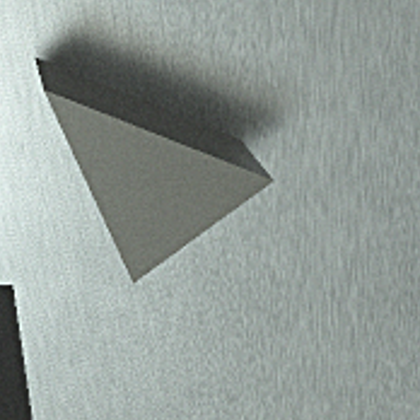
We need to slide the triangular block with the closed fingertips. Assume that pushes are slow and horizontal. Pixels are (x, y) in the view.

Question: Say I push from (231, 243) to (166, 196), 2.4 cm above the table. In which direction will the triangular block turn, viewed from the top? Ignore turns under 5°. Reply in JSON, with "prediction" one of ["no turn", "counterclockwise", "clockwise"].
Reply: {"prediction": "no turn"}
